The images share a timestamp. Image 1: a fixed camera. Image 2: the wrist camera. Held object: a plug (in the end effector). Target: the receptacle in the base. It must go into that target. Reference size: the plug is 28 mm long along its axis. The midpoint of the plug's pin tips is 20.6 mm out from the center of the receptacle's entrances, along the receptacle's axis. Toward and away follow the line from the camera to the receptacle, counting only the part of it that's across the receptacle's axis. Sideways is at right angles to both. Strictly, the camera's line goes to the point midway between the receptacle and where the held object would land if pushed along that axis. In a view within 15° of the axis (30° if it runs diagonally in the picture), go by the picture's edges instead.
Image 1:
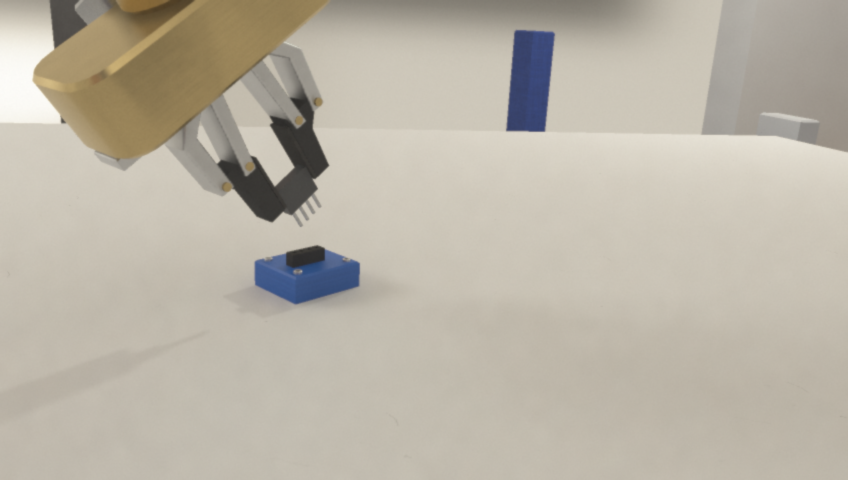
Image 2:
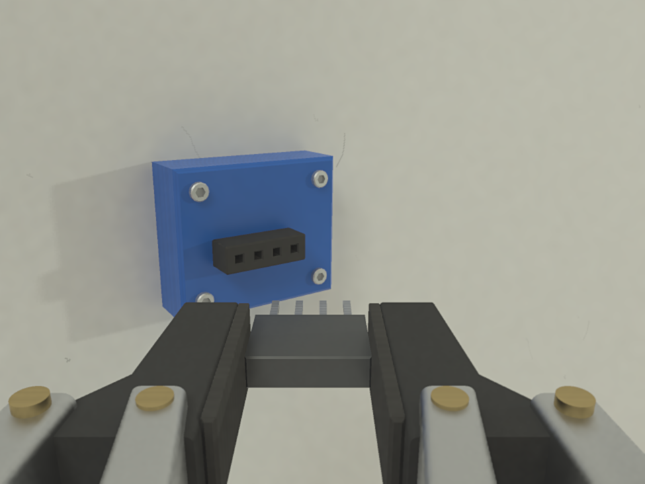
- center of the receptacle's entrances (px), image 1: (305, 249)
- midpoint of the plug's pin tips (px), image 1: (310, 216)
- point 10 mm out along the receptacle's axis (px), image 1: (305, 232)
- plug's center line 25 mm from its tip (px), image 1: (290, 182)
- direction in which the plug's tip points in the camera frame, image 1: [0.32, 0.68, 0.66]
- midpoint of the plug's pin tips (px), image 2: (311, 303)
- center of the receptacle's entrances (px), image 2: (267, 253)
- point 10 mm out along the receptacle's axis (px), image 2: (289, 264)
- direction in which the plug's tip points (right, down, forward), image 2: [0.00, -0.32, 0.95]
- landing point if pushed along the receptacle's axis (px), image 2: (264, 276)
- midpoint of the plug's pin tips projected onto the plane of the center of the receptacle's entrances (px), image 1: (310, 252)
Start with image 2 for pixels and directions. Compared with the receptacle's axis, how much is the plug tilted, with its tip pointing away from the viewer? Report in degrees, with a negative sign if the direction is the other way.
28
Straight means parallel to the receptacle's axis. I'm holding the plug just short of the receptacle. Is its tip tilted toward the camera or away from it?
Away from the camera.
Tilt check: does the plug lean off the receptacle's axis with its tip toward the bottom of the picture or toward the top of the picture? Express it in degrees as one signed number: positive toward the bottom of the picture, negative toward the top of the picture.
-21
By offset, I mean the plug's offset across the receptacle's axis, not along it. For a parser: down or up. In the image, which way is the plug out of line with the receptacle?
down
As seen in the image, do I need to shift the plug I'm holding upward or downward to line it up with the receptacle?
upward
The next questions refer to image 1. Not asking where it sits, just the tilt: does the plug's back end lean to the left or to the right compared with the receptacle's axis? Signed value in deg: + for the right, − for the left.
-25
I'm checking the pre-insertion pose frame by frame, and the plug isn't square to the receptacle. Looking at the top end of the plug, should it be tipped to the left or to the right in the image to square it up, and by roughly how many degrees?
To the right, about 25°
